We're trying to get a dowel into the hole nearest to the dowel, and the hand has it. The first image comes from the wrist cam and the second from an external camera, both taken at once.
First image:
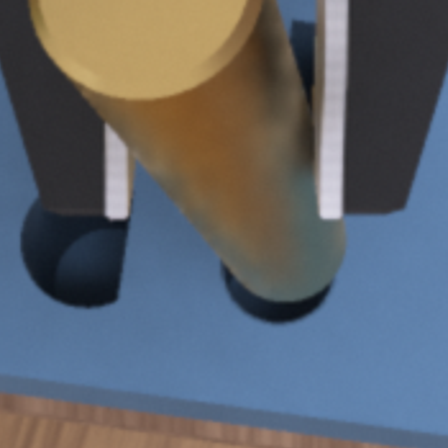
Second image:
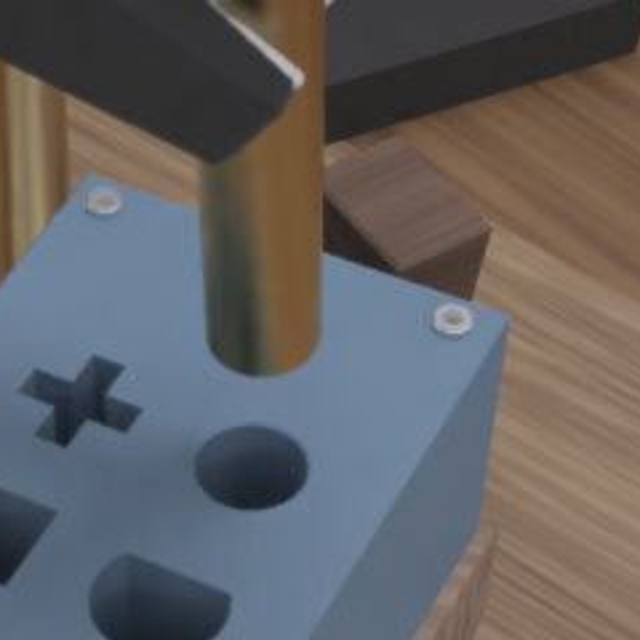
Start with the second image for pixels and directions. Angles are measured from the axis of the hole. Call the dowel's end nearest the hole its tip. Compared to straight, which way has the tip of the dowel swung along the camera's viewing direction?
Away from the camera
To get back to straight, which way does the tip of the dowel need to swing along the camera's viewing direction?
Toward the camera
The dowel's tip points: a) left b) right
b
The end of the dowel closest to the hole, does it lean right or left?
It leans right.
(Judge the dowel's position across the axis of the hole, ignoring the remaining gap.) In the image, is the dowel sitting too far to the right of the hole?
Yes
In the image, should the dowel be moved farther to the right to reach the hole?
No
